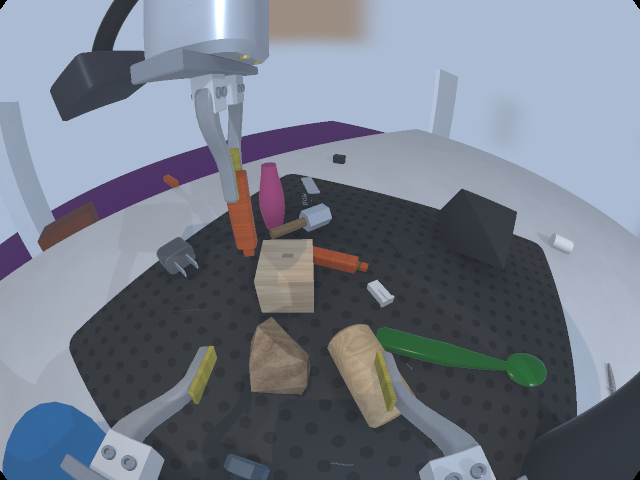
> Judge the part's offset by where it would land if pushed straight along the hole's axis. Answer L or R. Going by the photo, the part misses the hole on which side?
L
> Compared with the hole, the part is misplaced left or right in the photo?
Left
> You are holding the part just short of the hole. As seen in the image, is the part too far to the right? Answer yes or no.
No
